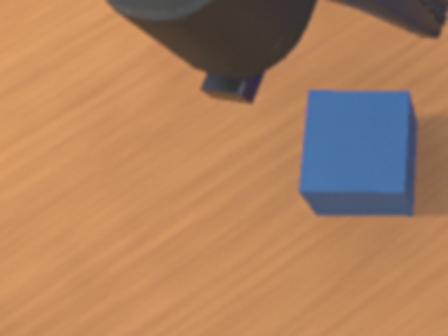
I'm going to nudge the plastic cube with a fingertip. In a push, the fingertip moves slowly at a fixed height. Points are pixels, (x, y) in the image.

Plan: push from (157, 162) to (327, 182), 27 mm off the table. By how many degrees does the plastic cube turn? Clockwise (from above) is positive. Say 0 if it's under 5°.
-17
